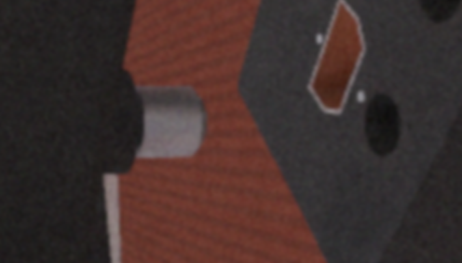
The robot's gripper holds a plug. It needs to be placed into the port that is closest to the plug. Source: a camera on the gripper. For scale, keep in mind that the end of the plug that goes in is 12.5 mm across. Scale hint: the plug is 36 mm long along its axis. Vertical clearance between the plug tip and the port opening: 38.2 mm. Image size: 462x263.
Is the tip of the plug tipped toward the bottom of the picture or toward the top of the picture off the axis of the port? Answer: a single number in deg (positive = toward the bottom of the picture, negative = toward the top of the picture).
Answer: 1
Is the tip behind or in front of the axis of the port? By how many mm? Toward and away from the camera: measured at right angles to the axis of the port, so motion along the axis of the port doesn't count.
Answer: 2.5 mm behind
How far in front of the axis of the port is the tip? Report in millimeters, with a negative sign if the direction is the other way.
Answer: -2.5
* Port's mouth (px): (382, 124)
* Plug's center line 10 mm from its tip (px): (144, 121)
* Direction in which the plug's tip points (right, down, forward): [0.94, 0.00, 0.34]
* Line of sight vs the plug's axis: 67°
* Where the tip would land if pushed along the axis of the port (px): (374, 116)
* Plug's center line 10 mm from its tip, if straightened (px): (143, 123)
